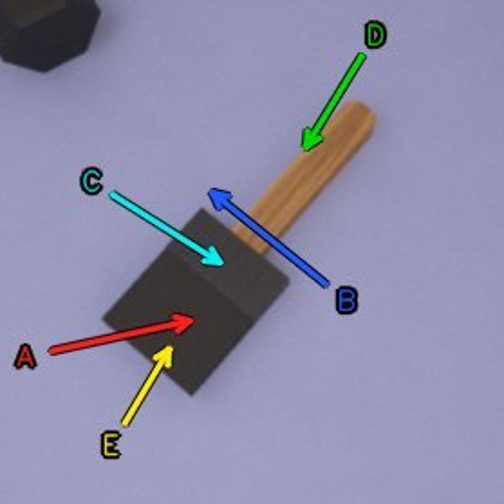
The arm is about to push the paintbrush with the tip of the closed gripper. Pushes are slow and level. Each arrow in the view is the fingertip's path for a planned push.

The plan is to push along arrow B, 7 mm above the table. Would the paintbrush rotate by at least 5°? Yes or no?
Yes

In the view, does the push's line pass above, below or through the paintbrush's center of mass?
Above it

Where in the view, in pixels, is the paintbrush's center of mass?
(236, 257)

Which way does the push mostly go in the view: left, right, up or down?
left
